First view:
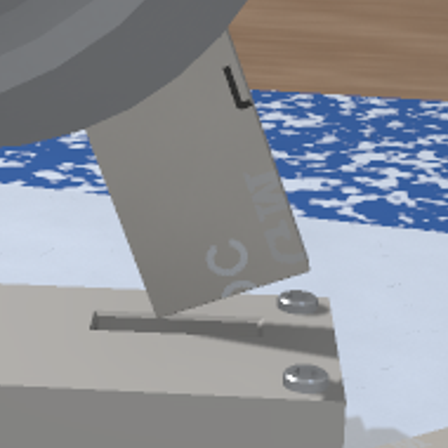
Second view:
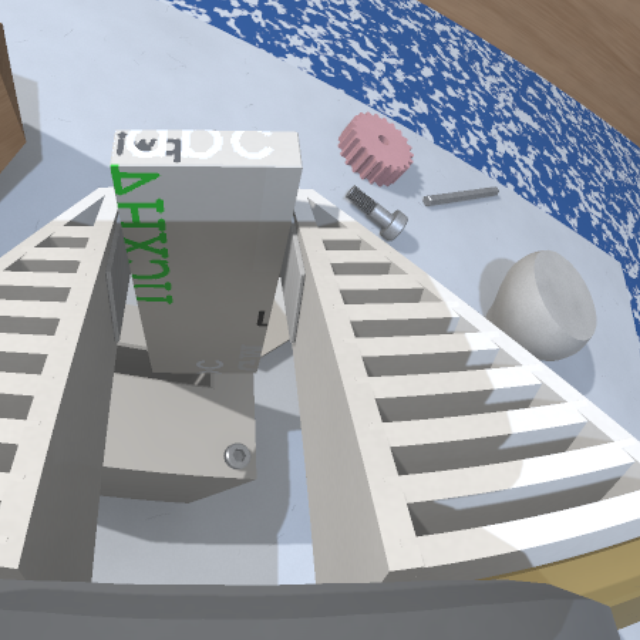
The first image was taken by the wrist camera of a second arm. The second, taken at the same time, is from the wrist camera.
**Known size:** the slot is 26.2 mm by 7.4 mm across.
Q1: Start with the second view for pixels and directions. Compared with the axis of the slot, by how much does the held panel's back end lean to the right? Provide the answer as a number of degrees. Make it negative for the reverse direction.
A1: -21
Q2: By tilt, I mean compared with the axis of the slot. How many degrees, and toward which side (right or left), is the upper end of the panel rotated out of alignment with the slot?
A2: 21° to the left
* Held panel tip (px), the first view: [233, 288]
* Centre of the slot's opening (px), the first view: [176, 323]
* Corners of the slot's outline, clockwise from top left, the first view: [98, 311], [258, 319], [258, 335], [93, 328]
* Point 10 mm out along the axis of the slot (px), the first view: [178, 265]
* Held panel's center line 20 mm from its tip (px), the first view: [191, 174]
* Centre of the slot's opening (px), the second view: [162, 365]
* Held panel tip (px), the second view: [204, 361]
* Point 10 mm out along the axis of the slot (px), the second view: [175, 351]
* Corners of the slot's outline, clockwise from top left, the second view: [113, 343], [211, 359], [211, 385], [111, 371]
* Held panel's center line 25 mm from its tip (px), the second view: [205, 317]
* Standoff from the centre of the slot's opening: 6.3 mm
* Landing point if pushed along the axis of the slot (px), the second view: [195, 369]
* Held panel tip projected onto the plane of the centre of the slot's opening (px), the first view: [231, 325]
